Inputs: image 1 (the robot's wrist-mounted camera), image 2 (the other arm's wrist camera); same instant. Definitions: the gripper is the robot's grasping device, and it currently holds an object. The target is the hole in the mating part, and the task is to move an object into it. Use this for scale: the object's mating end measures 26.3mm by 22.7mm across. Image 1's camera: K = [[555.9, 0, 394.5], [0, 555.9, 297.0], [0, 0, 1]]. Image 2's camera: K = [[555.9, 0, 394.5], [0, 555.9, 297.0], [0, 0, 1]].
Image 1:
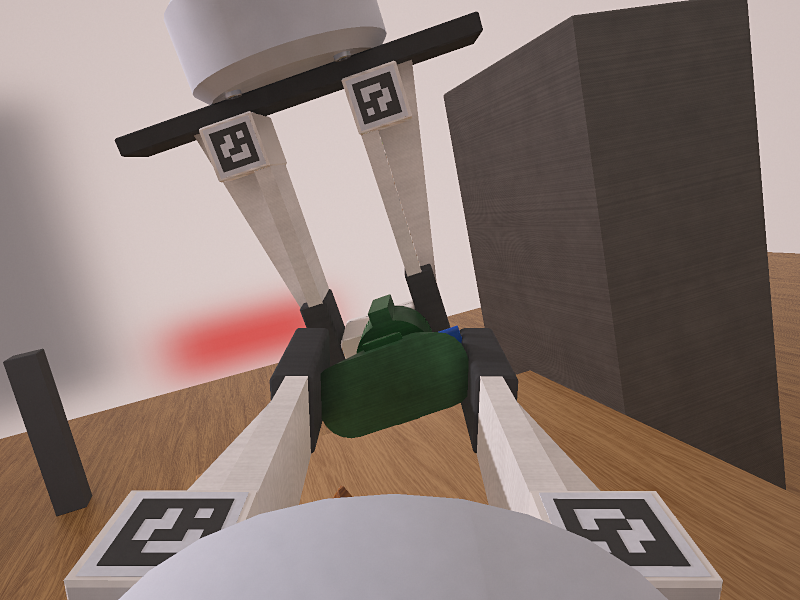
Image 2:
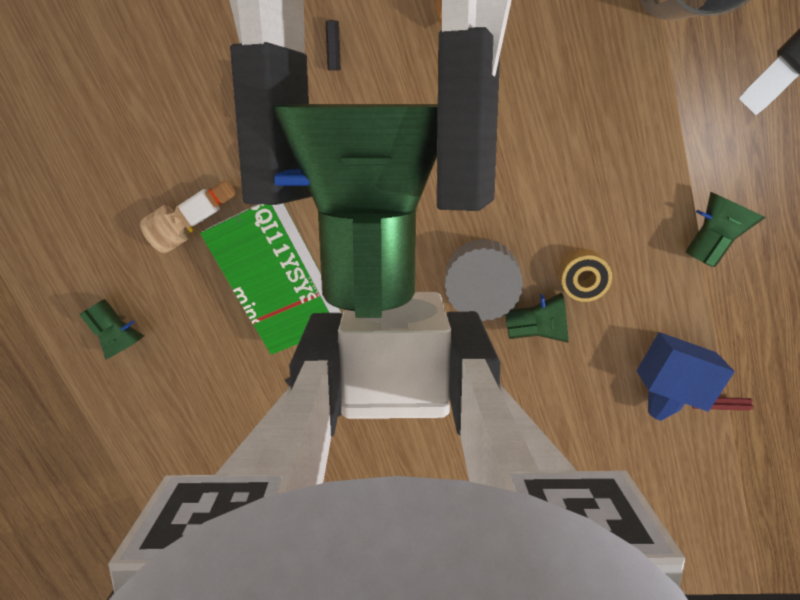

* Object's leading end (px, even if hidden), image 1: [397, 339]
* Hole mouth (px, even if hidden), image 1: [394, 375]
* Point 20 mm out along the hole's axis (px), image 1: [393, 401]
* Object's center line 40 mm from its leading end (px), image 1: [393, 381]
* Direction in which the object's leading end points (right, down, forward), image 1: [0.03, -0.19, 0.98]
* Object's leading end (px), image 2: [368, 295]
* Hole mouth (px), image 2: [394, 309]
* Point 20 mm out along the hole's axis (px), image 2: [393, 237]
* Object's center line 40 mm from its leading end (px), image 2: [365, 123]
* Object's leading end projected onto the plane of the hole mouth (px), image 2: [369, 328]
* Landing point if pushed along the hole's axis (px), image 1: [397, 330]
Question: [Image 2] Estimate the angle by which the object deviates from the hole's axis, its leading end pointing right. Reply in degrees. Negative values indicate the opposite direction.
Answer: 0
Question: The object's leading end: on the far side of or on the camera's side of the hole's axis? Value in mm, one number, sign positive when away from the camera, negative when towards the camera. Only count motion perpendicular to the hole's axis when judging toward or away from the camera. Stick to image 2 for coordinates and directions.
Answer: -15
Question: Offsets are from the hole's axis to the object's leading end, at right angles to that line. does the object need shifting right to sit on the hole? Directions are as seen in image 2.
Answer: yes
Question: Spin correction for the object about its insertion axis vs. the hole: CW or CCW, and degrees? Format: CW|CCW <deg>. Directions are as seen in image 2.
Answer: CW 2
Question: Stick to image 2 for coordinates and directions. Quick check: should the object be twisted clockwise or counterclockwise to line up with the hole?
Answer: clockwise
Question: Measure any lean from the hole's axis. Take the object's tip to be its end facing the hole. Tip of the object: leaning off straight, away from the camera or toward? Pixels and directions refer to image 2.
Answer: Away
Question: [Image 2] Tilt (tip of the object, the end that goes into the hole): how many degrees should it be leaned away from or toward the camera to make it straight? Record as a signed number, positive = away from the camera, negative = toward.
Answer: -5°
